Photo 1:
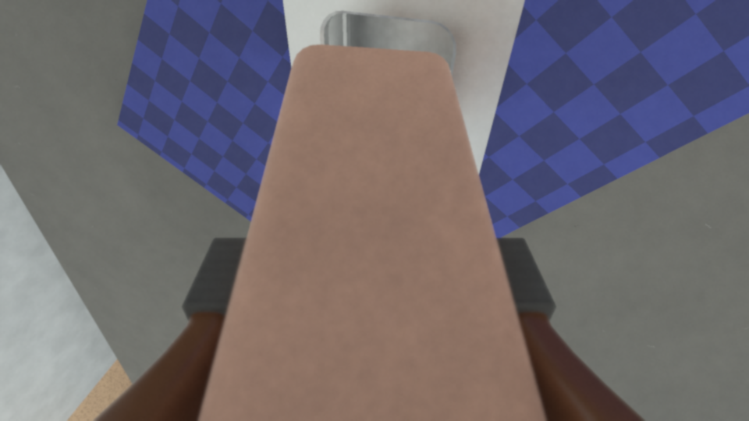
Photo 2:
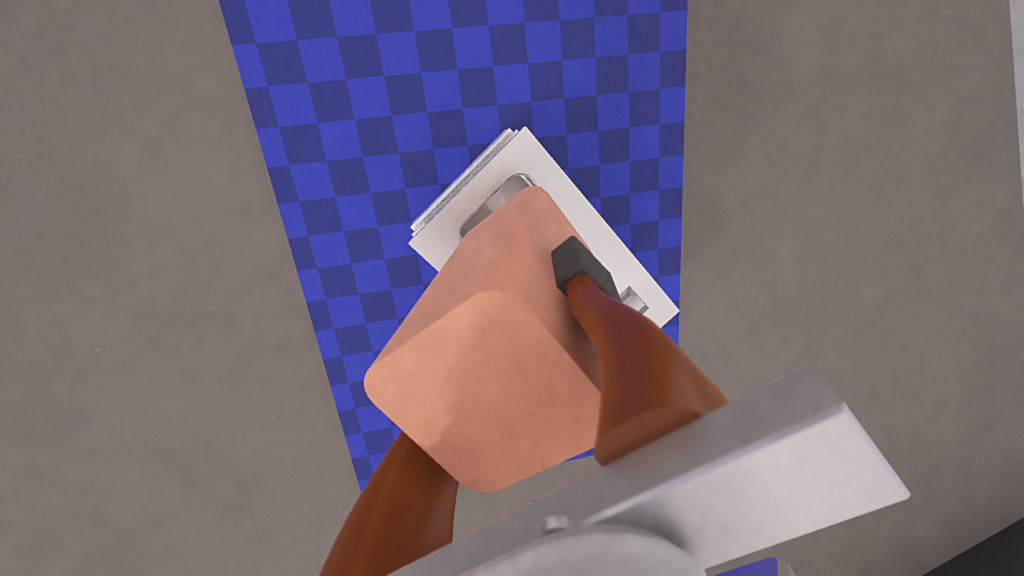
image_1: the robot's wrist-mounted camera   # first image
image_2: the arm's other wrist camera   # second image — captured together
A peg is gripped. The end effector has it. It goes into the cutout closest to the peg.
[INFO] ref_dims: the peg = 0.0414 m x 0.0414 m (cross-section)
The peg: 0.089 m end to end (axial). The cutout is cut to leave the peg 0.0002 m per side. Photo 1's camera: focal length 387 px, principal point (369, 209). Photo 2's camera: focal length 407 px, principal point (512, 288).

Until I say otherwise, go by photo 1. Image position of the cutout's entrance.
(383, 85)

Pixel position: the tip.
(368, 117)

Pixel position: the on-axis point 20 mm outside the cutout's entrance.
(365, 114)

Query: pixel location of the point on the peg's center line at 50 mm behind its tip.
(368, 263)

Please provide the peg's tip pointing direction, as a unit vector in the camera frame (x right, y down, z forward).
[0.00, -0.75, 0.66]

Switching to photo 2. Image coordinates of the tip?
(527, 251)

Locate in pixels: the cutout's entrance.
(518, 235)

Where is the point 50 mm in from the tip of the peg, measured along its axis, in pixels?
(511, 312)

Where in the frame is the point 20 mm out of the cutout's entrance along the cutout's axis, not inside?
(527, 244)

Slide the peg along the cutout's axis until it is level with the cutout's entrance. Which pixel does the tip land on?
(517, 240)

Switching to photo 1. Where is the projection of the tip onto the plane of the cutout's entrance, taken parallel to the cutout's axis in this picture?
(389, 83)

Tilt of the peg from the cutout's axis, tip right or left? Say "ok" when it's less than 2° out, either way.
Left

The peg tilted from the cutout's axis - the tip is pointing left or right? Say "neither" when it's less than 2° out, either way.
Left

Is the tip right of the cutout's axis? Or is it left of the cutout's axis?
Right

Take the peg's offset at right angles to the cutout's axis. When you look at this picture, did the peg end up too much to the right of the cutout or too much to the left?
right

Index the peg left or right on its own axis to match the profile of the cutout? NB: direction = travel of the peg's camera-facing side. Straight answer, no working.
Left

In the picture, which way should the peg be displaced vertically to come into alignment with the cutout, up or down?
Down

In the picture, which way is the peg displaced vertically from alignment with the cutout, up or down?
Up

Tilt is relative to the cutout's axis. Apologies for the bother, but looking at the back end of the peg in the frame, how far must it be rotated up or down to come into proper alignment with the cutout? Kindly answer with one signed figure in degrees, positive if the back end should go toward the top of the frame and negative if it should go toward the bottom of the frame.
+5°

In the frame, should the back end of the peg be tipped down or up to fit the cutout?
up

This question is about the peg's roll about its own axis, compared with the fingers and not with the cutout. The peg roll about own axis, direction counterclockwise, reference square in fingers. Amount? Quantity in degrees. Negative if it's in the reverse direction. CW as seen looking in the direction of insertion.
-4

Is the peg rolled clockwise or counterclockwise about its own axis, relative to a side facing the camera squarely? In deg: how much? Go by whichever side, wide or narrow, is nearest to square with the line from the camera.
Clockwise, 4°

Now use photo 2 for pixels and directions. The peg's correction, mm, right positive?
1 mm

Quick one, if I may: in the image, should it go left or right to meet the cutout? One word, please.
right
